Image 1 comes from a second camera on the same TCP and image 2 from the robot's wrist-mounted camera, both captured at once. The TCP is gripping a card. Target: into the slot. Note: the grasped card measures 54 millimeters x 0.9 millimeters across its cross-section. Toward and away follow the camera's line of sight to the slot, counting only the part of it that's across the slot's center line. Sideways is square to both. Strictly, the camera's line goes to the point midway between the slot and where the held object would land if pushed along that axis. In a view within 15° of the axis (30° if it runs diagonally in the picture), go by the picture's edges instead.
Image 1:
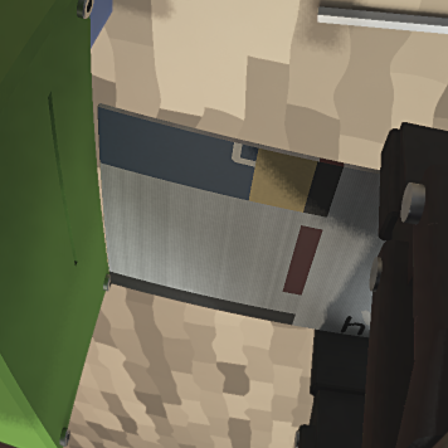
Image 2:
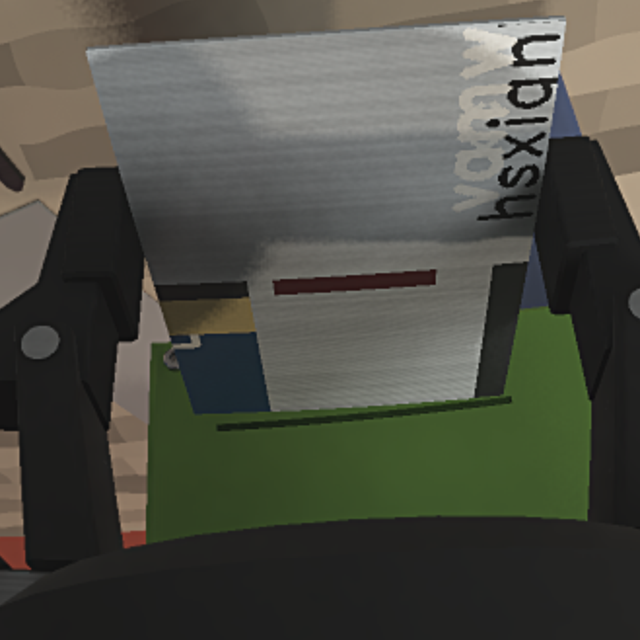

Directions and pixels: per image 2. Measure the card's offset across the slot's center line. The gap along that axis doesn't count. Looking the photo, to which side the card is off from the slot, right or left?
Left
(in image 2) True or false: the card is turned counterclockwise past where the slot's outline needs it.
False
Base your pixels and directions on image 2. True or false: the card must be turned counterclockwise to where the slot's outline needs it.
True
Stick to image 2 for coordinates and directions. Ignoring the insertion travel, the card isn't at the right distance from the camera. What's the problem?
It's too close to the camera.
